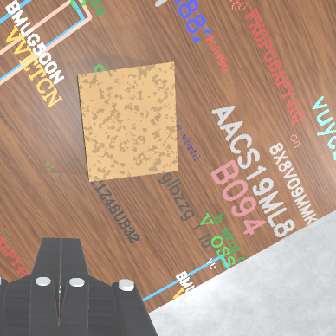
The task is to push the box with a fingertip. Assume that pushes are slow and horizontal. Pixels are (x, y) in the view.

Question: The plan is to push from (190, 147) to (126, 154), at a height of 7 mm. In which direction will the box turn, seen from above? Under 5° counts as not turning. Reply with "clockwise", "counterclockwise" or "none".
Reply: clockwise
